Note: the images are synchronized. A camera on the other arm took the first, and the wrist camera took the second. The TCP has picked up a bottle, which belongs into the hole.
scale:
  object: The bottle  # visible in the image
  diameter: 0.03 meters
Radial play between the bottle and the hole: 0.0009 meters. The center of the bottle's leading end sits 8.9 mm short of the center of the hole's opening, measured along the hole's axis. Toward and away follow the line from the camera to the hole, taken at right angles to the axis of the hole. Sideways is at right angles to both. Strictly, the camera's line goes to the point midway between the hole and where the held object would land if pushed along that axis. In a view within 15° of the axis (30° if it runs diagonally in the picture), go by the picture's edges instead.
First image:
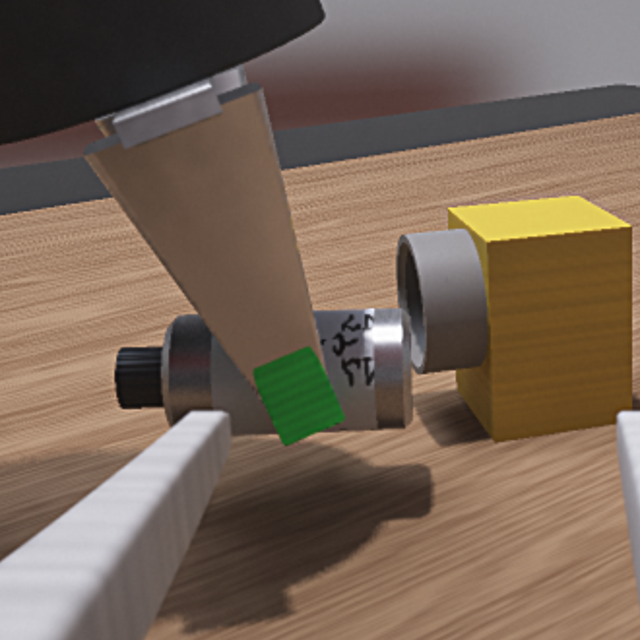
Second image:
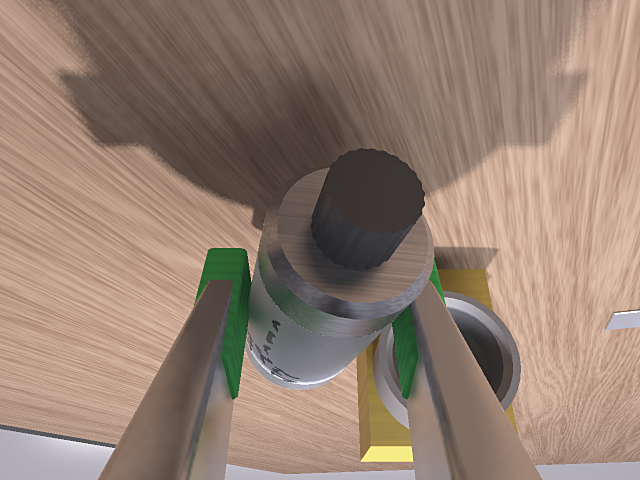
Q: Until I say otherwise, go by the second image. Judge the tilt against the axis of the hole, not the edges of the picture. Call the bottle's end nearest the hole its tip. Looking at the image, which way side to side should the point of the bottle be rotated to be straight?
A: Right
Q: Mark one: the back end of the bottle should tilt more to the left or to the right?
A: left
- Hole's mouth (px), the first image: [410, 304]
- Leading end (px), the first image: [411, 368]
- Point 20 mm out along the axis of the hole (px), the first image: [339, 313]
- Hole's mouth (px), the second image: [449, 354]
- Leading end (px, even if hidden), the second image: [298, 334]
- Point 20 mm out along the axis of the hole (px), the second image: [468, 330]
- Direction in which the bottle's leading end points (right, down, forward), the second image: [-0.20, 0.48, 0.86]
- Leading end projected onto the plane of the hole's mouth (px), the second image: [299, 345]
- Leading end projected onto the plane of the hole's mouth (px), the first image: [446, 363]
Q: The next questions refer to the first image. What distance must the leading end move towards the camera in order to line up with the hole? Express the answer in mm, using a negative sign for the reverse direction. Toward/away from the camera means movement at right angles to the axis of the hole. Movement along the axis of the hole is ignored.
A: -39
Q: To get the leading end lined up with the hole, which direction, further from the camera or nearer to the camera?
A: Further
